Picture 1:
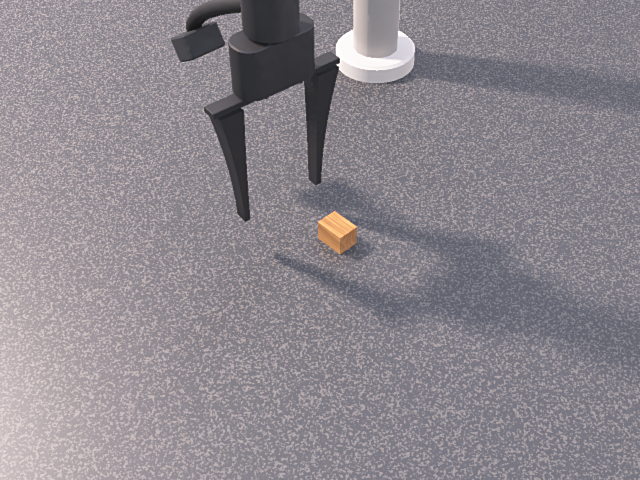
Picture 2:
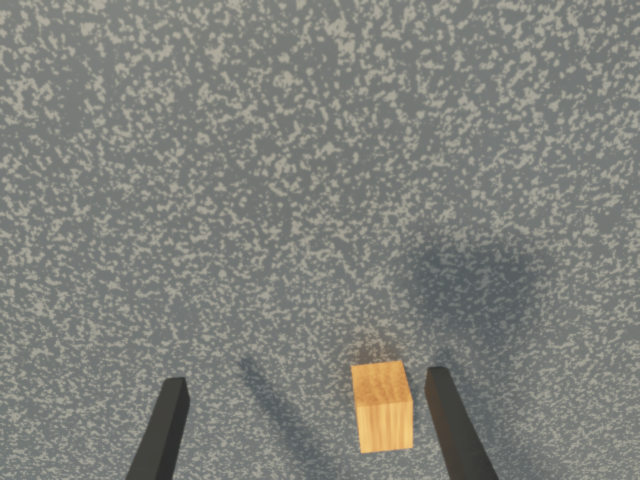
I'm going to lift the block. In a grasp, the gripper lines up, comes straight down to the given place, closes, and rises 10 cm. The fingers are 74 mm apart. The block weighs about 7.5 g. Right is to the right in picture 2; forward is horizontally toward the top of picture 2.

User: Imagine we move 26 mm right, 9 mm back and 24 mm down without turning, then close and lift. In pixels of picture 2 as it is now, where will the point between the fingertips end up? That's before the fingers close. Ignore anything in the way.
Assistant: (376, 345)

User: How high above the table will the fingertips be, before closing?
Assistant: 12 mm

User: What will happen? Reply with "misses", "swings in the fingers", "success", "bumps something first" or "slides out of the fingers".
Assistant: misses
